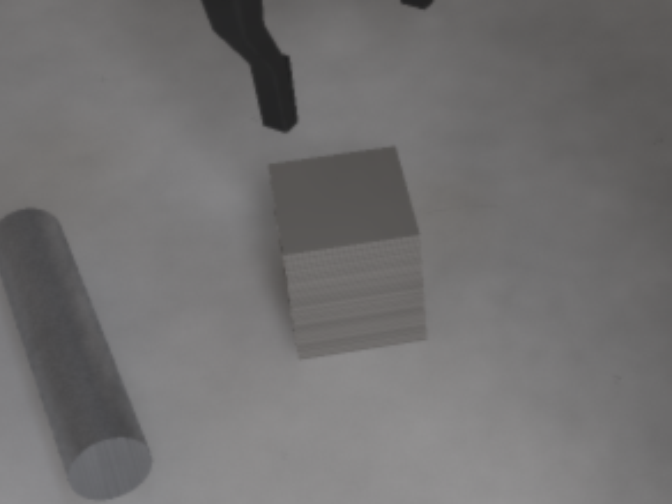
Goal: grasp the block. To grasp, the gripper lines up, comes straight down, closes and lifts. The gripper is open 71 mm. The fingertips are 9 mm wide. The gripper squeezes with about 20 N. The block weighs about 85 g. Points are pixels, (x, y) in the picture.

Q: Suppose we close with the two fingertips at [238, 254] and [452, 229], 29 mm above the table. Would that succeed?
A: Yes
